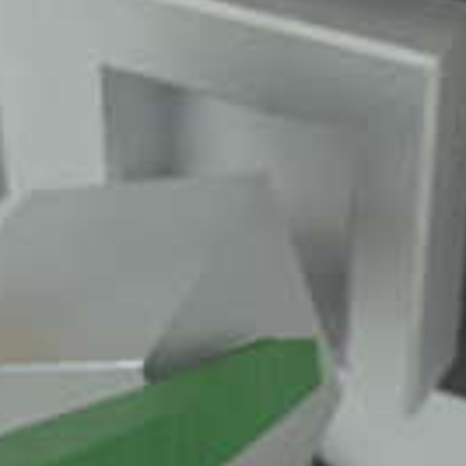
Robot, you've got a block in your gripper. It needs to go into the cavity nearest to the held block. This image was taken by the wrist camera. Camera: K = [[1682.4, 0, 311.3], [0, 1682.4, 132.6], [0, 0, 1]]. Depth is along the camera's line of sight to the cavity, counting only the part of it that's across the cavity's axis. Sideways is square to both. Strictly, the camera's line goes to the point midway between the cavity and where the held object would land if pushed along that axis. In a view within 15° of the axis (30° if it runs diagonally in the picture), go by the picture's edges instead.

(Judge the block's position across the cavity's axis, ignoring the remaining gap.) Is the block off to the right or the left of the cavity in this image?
The right

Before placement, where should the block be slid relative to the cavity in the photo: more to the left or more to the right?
It should be slid more to the left.

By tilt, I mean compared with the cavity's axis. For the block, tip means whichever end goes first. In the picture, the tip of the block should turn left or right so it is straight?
right

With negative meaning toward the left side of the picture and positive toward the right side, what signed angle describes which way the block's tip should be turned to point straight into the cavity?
+7°

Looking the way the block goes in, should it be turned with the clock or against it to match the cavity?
With it

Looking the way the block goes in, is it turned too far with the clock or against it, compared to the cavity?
Against it
